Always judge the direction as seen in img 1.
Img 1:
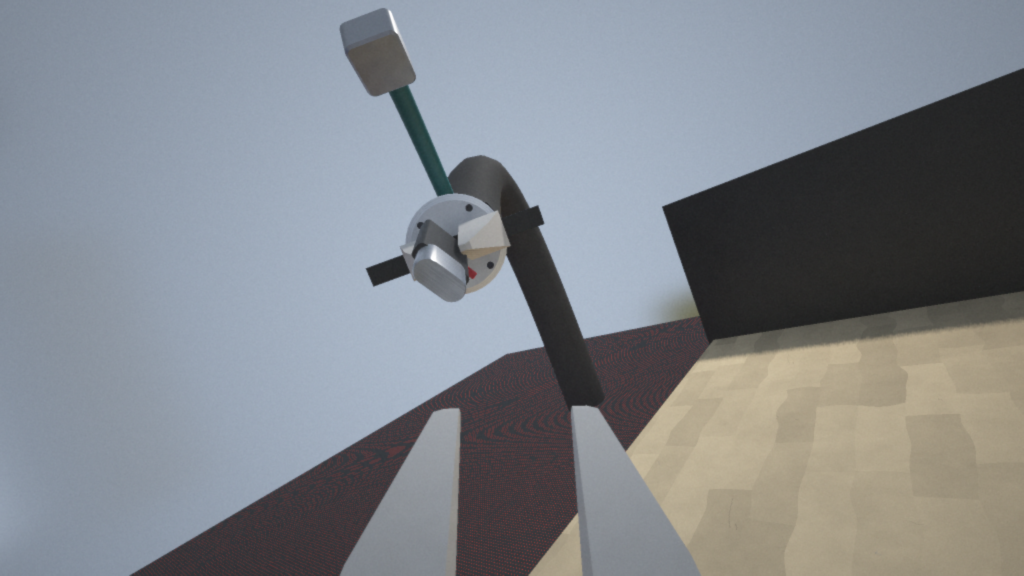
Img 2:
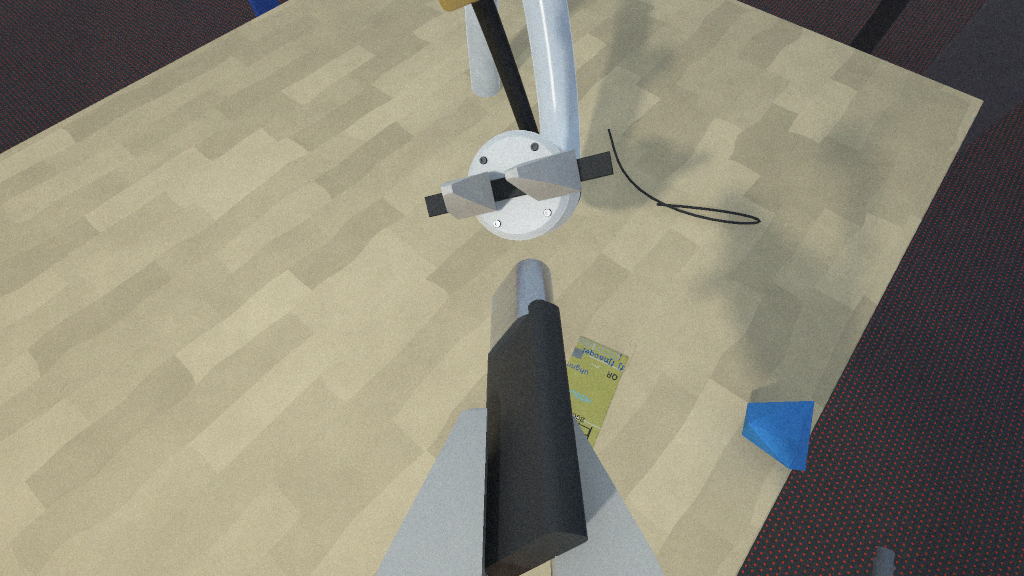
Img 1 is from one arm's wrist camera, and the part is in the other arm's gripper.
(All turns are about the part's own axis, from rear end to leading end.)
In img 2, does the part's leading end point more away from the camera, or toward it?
Away

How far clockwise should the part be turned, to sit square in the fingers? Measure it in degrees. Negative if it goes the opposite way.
+31
